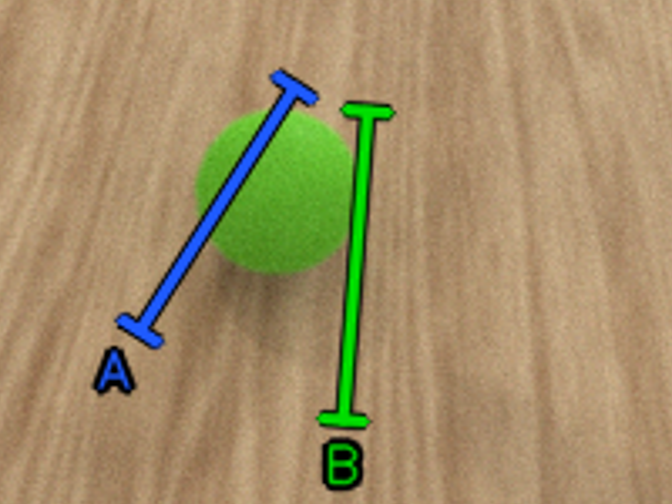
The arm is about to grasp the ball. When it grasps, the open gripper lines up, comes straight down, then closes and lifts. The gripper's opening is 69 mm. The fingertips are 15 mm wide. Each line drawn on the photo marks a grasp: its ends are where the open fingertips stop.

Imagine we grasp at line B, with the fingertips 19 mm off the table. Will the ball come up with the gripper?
No.
